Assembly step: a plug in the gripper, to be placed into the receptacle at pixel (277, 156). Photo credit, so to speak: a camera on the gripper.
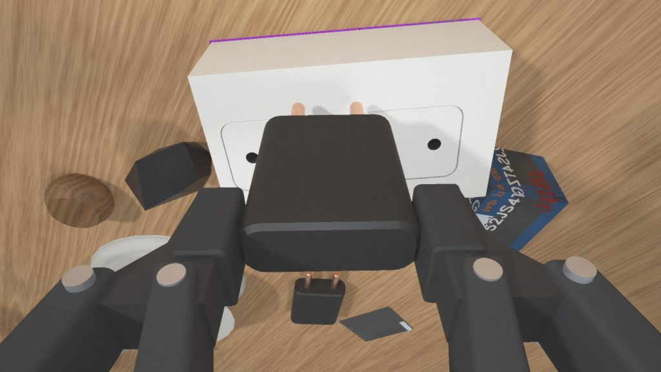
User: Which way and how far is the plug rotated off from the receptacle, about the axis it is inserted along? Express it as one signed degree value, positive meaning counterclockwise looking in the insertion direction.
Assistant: -3.9°

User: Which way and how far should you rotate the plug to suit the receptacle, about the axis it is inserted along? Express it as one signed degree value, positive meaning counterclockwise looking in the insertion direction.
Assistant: +3.9°

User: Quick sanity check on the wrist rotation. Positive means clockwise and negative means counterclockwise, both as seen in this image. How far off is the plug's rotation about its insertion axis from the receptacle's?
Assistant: 3.9°

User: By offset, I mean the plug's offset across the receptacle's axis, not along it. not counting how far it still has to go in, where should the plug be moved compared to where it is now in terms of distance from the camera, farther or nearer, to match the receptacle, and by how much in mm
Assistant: farther, 25.4 mm

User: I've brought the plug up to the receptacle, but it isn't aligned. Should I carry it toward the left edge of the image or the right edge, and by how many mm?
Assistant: The left edge, 15.8 mm
